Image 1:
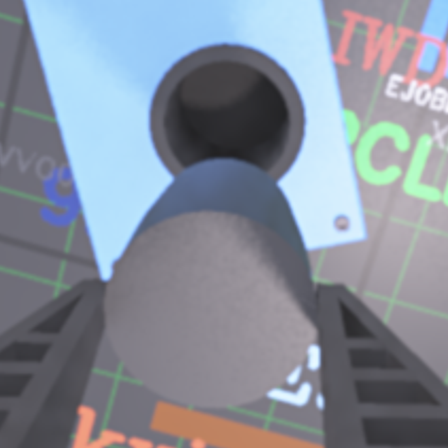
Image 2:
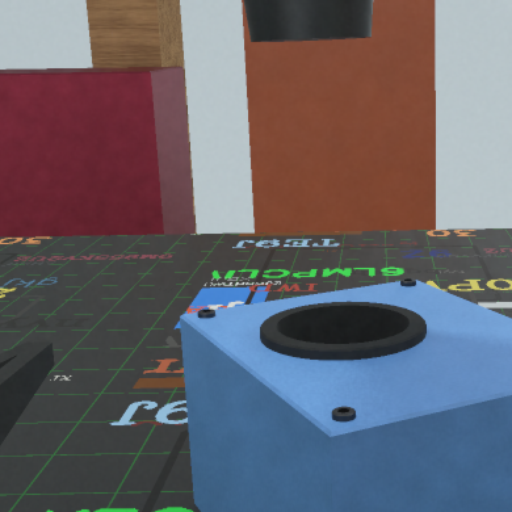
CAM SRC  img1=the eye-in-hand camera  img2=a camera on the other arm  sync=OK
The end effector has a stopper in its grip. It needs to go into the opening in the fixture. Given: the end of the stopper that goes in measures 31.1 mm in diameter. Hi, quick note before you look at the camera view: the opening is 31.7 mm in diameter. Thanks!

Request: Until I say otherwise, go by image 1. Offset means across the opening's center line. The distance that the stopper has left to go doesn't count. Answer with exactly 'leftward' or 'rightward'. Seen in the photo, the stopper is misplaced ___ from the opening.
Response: rightward

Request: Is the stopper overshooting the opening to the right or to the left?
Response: right

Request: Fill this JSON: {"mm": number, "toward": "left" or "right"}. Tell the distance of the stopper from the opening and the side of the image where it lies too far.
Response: {"mm": 3.9, "toward": "right"}

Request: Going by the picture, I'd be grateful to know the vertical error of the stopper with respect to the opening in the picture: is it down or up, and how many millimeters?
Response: Down, 6.2 mm
